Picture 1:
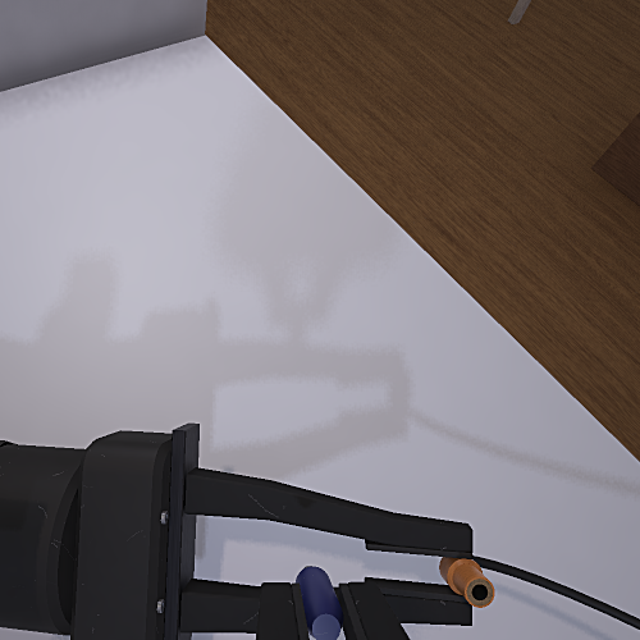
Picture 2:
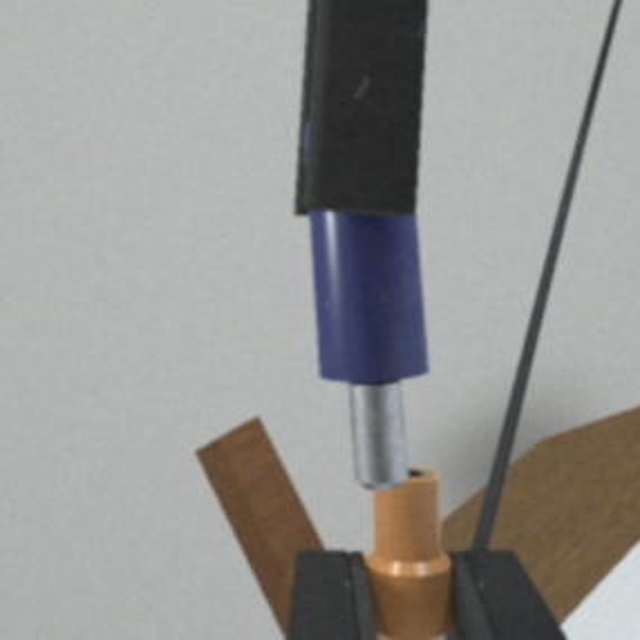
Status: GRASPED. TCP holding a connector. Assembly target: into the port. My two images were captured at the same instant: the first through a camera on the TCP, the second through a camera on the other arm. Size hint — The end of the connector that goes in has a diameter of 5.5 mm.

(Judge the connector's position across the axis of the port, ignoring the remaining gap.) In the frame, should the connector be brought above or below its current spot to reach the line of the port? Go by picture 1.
Below
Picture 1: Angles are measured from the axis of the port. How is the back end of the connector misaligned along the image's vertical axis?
Tilted up
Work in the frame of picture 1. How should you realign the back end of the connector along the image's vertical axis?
Tilt it down
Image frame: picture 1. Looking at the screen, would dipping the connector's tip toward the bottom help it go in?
No
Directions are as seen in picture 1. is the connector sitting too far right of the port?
no
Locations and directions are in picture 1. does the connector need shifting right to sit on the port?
yes
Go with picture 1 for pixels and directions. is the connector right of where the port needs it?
no
